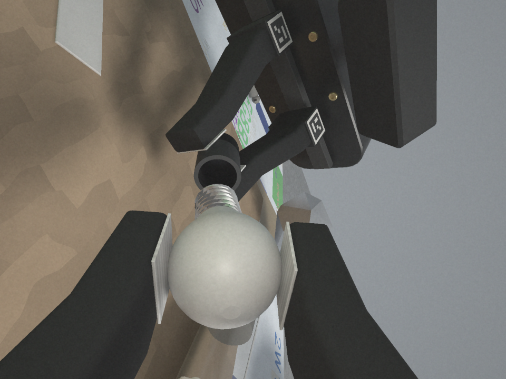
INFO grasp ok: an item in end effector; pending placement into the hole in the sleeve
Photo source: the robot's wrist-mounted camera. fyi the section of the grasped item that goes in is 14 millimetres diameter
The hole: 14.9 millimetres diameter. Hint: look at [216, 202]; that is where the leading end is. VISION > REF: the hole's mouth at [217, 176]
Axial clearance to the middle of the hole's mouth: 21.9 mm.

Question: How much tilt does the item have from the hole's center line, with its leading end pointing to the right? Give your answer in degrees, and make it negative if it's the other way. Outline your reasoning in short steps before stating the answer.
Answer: Leading end at [216, 202]
30 mm back along its center line: [225, 266]
If it were straight, that would be at [213, 271]
The difference has a component of 12.1 px to the right
At about 4.26 px/mm, that's 12.1 / 4.26 = 2.8 mm
Its rear end leans asin(2.8 / 30) = 5° that way, so its leading end points to the left
So: -5

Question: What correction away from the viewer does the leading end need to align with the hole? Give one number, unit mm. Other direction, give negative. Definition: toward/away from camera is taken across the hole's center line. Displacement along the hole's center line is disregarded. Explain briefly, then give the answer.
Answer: Leading end at [216, 202], hole at [217, 176]
Gap along the axis ≈ 21.9 mm
Pushed straight in, it lands at [218, 170]
Its miss has a component of 6.3 px toward the viewer
Scale that way ≈ 2.31 px/mm
Offset = 6.3 / 2.31 = 2.7 mm
So: 2.7

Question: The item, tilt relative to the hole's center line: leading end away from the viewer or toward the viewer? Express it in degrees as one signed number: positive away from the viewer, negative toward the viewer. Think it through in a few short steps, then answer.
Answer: If it were straight, the item would be seen about 33° from end-on
It's seen about 31° from end-on
Its rear end leans 33 - 31 = 2° toward the viewer, so its leading end points away from the viewer
So: 2
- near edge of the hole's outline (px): [218, 159]
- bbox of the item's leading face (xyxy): [195, 183, 237, 219]
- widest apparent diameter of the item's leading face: 42 px
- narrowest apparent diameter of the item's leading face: 36 px
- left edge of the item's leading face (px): [195, 202]
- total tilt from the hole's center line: 6°
